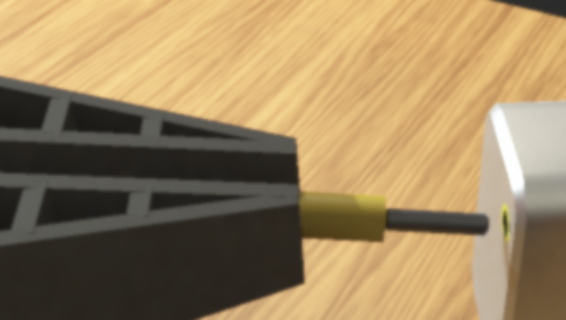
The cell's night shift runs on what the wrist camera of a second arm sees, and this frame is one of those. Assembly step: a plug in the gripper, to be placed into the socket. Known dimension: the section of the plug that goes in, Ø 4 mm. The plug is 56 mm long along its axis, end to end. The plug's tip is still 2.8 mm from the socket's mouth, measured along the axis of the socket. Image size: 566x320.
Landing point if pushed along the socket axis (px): (503, 224)
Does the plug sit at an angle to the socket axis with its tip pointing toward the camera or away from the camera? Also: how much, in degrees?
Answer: Away, 1 degree
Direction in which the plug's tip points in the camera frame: [0.99, 0.05, 0.13]
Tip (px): (487, 225)
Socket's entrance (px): (505, 223)
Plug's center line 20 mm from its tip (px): (372, 218)
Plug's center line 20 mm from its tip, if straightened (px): (372, 231)
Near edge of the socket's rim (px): (508, 223)
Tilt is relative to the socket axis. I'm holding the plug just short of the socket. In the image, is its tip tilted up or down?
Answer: Down
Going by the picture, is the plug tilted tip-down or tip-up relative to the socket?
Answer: tip-down
